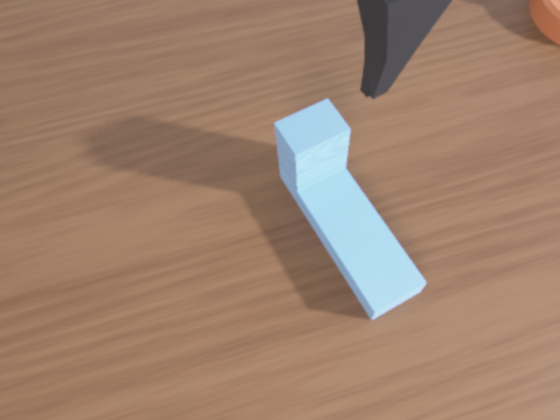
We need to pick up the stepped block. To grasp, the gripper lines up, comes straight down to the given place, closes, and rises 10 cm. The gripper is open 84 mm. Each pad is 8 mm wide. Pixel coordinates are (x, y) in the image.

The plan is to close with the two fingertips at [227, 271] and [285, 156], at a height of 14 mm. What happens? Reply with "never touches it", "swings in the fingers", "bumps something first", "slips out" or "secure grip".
bumps something first
